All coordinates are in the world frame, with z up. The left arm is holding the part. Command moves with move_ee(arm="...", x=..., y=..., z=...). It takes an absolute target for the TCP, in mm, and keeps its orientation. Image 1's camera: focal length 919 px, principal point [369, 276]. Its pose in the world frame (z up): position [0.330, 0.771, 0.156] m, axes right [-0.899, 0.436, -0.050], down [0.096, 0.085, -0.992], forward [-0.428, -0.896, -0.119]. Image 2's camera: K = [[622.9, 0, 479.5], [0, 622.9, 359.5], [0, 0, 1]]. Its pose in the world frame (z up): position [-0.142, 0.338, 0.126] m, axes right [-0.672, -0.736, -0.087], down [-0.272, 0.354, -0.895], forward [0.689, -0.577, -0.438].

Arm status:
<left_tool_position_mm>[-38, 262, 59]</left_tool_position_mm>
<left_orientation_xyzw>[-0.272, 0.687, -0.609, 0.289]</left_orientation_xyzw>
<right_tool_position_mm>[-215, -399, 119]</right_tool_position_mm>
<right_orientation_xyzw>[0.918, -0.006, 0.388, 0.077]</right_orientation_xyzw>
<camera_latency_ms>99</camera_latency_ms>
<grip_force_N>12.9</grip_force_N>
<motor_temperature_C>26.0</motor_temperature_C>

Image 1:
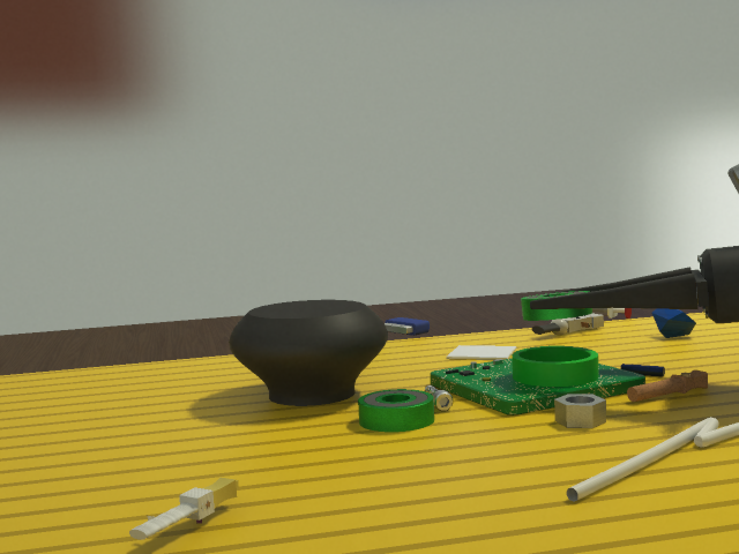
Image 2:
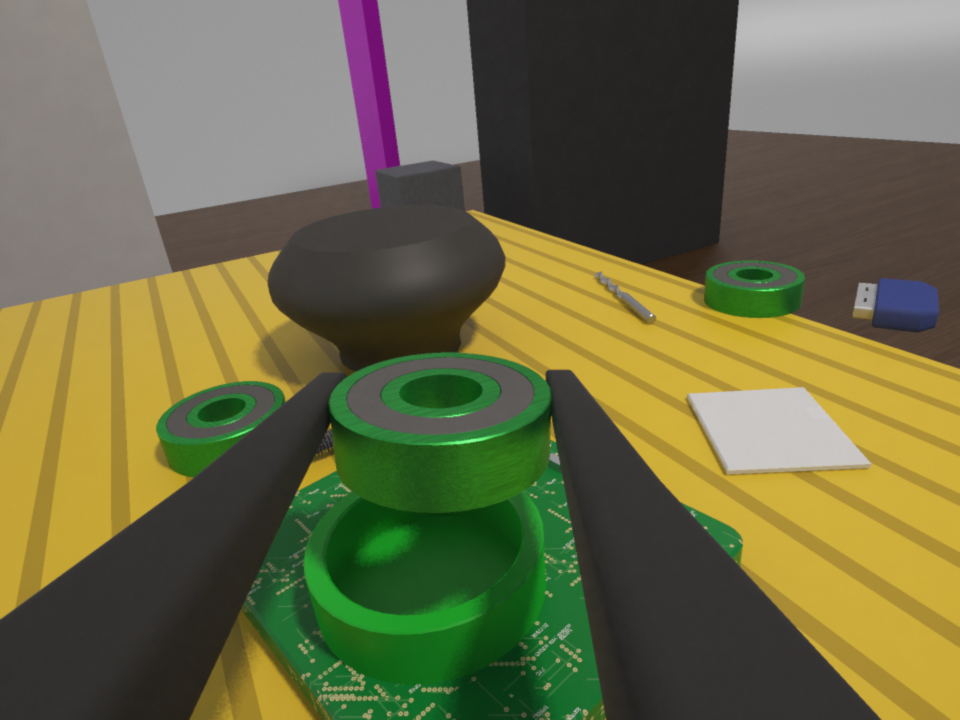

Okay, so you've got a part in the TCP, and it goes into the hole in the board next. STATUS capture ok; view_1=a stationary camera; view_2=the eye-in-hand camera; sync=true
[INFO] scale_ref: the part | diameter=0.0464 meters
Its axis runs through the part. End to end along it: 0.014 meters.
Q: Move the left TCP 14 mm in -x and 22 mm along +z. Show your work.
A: Now at [-38, 262, 59]
Move by [-14, 0, 22]
x: -38 - 14 = -52
y: 262 + 0 = 262
z: 59 + 22 = 81
Final answer: move_ee(arm="left", x=-52, y=262, z=81)

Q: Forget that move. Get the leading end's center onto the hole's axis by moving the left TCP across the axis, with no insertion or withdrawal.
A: move_ee(arm="left", x=-32, y=266, z=59)
